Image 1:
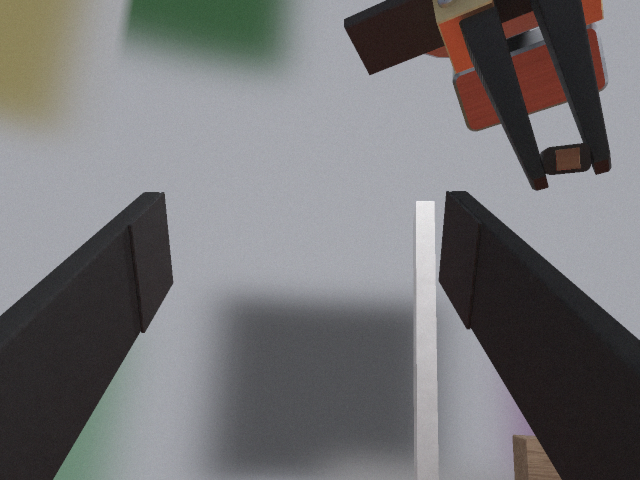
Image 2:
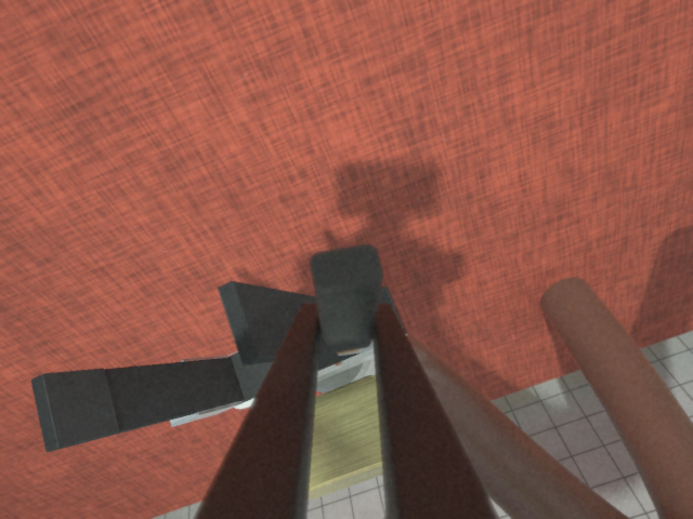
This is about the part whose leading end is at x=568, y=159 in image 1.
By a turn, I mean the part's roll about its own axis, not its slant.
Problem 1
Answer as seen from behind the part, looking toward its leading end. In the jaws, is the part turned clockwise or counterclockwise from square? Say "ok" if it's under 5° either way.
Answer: counterclockwise
